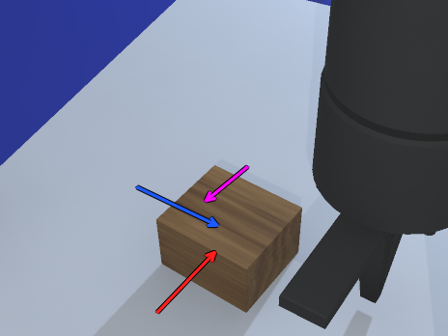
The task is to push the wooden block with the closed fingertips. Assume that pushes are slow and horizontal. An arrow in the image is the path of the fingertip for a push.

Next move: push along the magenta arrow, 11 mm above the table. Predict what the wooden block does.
It slides, and turns counterclockwise by about 20° (seen from above).

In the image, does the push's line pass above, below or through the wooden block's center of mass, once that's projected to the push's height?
Above it

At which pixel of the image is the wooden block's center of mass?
(229, 236)
